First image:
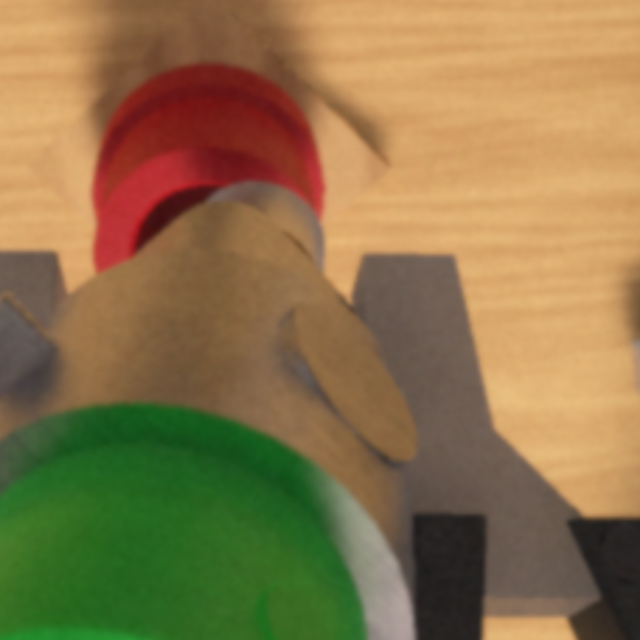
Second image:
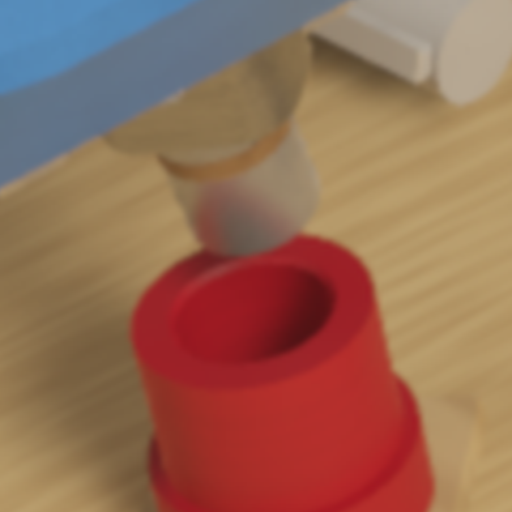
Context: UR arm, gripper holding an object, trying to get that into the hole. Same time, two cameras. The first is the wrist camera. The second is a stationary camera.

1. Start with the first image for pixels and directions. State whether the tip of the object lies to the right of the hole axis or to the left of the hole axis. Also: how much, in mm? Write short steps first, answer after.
Tip at (258, 243), hole at (207, 254)
Gap along the axis ≈ 8.1 mm
Pushed straight in, it lands at (256, 215)
Its miss has a component of 49.7 px to the right
Scale that way ≈ 8.11 px/mm
Offset = 49.7 / 8.11 = 6.1 mm
Answer: right, 6.1 mm

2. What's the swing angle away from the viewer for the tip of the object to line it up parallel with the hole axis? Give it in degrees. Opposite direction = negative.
-1

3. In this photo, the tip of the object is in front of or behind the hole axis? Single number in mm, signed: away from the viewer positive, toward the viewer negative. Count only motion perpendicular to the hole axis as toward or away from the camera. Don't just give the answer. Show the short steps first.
The first image: tip at (258, 243), hole at (207, 254)
The second image: tip at (256, 209), hole at (252, 309)
Let g be the gap along the axis, d the offset away from the first image's camera, and s the offset to the right in the first image
s ≈ 6.1 mm
In the first image it looks -1.4 mm out along the axis: 0.42 g + 0.91 d - 0.04 s = -1.4
In the second image it looks 10.9 mm out along the axis: 0.79 g - 0.54 d + 0.28 s = 10.9
Solving: g = 8.2 mm, d = -5.0 mm
Answer: -5.0
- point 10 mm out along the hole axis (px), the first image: (206, 290)
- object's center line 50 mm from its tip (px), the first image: (190, 500)
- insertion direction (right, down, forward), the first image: [-0.01, -0.27, 0.96]
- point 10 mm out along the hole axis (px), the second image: (235, 240)
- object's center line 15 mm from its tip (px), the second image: (215, 113)
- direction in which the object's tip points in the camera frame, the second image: [0.26, 0.71, 0.66]
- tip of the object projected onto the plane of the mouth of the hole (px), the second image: (269, 265)
